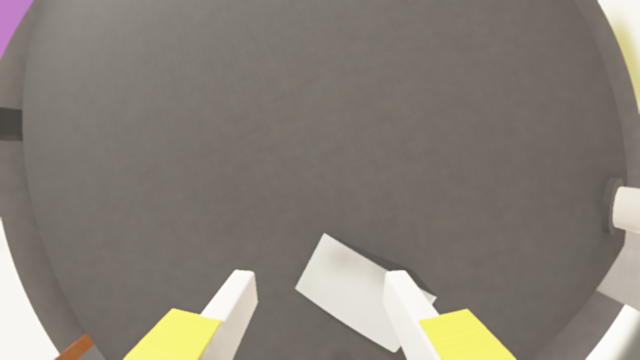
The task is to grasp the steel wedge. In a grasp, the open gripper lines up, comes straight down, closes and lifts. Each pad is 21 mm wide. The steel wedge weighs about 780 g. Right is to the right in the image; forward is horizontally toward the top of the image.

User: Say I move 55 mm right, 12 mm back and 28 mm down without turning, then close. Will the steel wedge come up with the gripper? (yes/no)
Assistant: no
